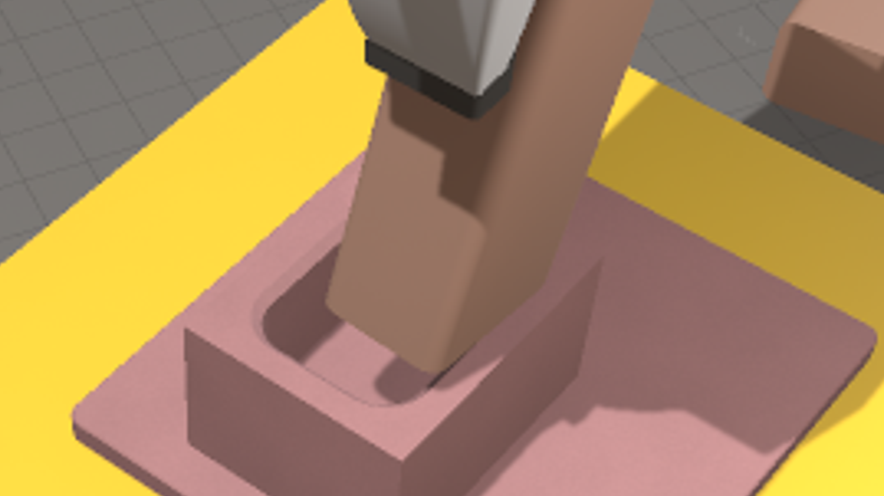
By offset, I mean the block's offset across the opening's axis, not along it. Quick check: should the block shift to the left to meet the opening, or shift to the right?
It should shift to the left.
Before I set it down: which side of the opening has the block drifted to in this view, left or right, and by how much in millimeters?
Right, 6.2 millimeters
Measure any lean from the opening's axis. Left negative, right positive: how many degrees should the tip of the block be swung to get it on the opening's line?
9°
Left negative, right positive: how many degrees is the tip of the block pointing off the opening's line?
-9°
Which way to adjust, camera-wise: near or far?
Far.
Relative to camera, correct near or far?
Far
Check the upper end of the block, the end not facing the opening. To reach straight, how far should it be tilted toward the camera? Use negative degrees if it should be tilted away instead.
7°
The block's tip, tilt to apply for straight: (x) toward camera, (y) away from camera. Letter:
y
